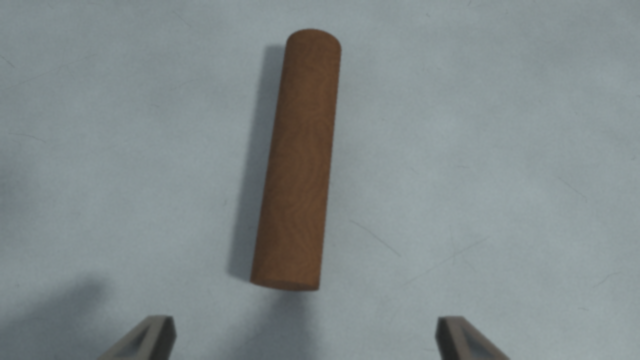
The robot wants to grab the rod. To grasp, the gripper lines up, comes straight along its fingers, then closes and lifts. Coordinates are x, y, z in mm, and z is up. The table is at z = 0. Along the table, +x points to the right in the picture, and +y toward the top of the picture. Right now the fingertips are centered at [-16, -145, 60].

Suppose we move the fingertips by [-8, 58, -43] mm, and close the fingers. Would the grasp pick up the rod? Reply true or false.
true

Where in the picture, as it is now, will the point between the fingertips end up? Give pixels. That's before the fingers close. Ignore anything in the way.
[290, 172]

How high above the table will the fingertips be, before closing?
17 mm

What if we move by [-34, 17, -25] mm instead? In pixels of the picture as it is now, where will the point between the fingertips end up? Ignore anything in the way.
[198, 273]

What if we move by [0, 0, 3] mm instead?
[305, 325]
